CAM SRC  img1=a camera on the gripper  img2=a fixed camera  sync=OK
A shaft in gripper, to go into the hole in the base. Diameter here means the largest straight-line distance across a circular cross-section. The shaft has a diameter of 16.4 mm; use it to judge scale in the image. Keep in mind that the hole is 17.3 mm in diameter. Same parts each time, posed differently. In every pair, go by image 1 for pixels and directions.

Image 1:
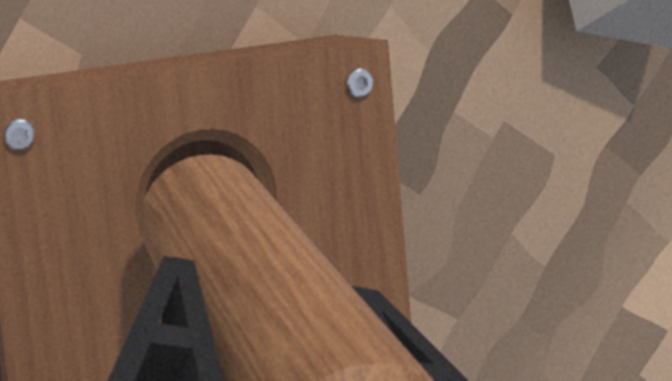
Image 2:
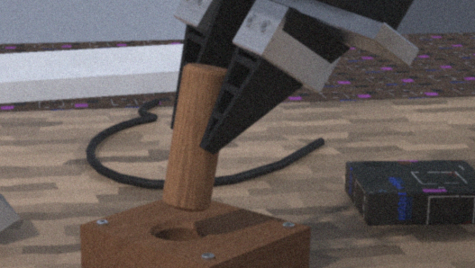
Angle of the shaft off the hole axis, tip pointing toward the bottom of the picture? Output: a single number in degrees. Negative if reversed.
-9.9

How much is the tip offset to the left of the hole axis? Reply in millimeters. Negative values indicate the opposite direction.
4.6

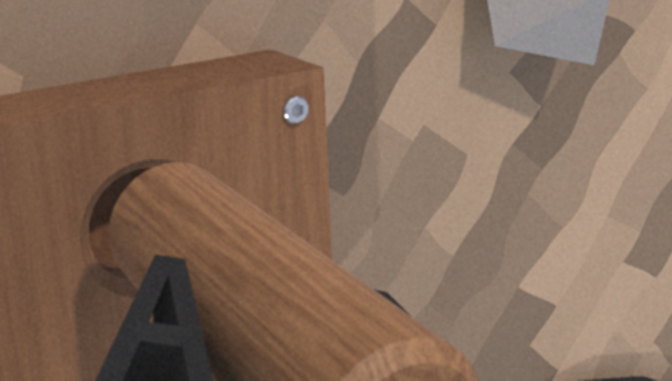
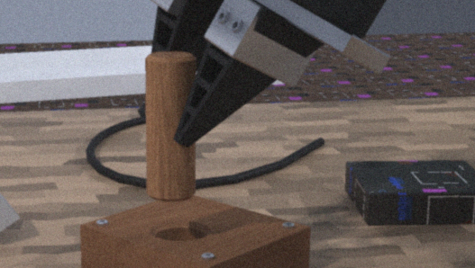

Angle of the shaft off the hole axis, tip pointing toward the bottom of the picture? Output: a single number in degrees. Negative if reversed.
-0.9

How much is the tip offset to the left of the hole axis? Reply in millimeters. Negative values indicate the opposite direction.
3.5

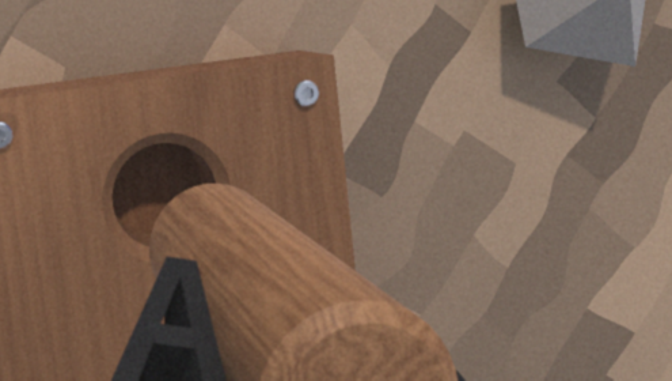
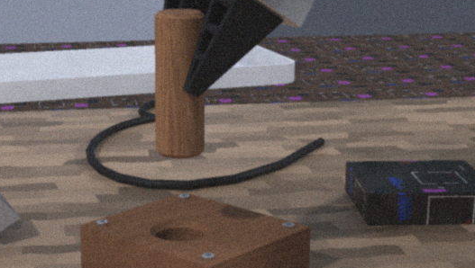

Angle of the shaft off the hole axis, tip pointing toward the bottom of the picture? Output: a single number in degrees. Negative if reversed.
0.0

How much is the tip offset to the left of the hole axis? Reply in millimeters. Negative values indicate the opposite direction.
0.0
